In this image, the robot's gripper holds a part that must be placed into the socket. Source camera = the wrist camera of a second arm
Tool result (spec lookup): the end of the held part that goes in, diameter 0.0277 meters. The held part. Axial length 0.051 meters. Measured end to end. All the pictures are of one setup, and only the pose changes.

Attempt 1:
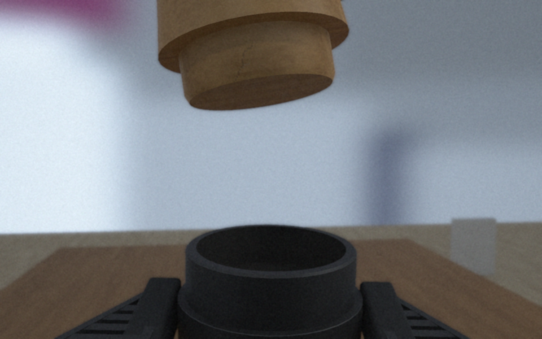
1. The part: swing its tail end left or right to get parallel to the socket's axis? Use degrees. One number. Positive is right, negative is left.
10
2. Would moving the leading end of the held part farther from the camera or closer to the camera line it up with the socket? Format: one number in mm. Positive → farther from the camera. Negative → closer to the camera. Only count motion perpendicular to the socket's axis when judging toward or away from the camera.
1
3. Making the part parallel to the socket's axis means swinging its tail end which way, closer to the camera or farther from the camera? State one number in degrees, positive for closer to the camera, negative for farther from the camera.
11
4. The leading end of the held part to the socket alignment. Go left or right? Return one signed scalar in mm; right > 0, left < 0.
2
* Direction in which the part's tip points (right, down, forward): [0.15, 0.99, -0.05]
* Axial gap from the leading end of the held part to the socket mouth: 29 mm

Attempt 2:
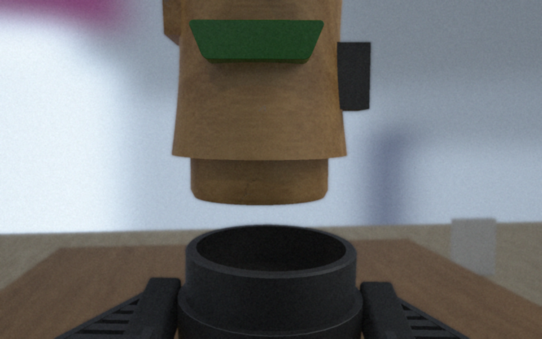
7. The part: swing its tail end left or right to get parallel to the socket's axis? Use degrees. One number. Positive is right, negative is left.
1
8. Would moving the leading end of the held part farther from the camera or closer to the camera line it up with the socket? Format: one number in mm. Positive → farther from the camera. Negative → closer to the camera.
-6
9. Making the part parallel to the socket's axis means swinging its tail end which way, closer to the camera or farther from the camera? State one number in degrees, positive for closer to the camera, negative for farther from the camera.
3
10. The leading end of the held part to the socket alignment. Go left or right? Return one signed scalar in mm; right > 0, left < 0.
2
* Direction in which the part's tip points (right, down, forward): [0.00, 1.00, 0.09]
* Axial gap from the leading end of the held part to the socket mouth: 9 mm

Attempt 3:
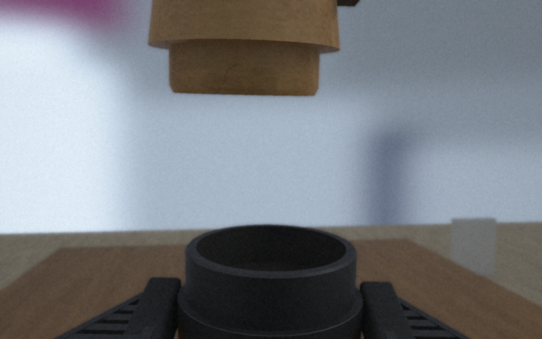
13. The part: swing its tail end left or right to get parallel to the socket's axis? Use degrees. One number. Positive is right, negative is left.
0
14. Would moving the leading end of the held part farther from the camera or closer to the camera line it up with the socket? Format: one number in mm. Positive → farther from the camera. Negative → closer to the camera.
-2
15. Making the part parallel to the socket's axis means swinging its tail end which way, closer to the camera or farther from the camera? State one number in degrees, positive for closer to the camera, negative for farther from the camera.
-2
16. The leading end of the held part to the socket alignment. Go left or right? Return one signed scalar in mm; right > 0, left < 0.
5
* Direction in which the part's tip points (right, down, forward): [-0.02, 0.99, 0.17]
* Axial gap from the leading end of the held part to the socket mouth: 29 mm

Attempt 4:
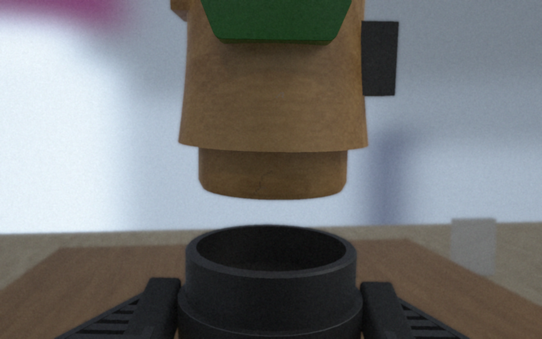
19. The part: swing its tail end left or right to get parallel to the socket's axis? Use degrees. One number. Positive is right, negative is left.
0
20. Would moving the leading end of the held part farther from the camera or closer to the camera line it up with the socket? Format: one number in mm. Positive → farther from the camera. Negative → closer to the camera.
0
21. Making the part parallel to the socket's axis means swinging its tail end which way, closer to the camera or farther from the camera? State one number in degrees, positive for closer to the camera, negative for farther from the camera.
0
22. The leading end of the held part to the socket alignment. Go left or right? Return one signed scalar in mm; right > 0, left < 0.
0
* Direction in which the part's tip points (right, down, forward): [-0.02, 0.99, 0.14]
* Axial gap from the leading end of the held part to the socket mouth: 12 mm

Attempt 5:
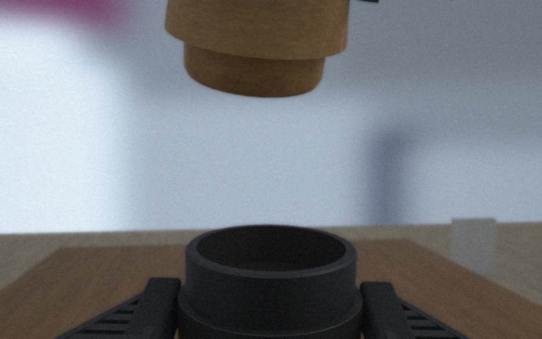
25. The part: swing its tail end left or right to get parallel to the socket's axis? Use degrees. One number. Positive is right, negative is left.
-5
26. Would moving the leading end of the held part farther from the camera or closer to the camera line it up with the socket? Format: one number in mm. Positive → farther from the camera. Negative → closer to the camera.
-9
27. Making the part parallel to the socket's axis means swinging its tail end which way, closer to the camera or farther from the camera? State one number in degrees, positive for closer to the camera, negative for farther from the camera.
-21
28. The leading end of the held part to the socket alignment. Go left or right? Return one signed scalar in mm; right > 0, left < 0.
4
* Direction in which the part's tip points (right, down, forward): [-0.11, 0.87, 0.48]
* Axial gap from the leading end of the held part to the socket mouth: 33 mm

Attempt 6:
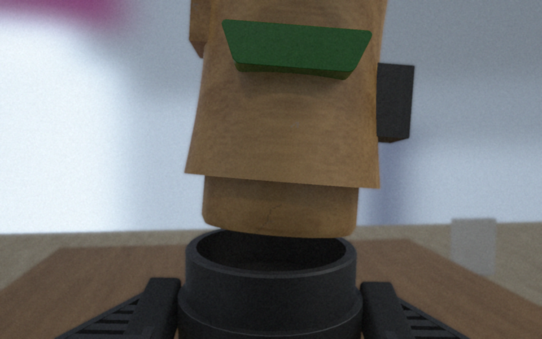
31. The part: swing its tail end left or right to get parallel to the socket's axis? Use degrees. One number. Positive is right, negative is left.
-3
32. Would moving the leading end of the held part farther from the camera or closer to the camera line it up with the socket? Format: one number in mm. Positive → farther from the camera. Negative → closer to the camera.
5
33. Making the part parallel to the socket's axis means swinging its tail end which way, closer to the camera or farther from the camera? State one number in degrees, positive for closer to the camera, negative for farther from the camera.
9
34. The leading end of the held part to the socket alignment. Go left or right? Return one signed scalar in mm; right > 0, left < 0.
-1
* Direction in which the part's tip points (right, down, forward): [-0.08, 1.00, -0.01]
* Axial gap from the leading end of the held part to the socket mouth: 5 mm

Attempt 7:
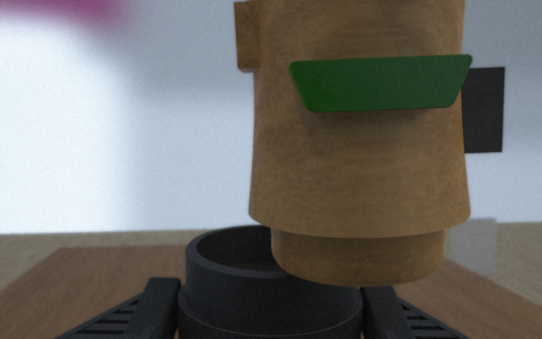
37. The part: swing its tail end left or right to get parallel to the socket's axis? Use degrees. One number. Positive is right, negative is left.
3
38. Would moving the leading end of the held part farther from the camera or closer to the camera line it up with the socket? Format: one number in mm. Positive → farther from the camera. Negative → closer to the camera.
11
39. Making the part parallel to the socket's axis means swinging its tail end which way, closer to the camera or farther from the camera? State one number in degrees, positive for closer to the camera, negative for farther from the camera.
-1
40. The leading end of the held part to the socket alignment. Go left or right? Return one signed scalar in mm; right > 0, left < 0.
-15
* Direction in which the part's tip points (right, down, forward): [0.04, 0.99, 0.15]
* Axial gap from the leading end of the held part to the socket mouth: 2 mm

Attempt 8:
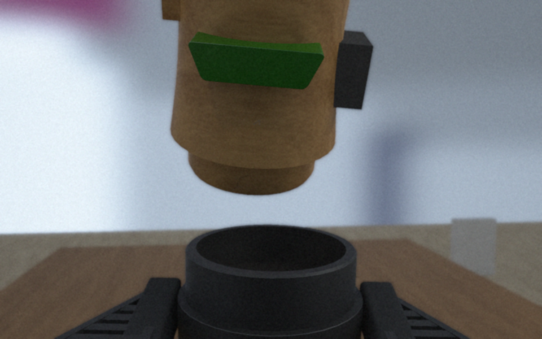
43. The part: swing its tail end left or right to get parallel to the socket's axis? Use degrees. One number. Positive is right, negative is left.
-4
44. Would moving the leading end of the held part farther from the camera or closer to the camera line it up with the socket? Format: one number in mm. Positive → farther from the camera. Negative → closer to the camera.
-16
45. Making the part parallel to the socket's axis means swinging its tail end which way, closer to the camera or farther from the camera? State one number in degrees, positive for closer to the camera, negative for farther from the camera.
-20
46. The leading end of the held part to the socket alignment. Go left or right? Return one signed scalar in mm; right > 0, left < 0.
4
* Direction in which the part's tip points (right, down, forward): [-0.09, 0.88, 0.46]
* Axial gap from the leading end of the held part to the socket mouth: 13 mm
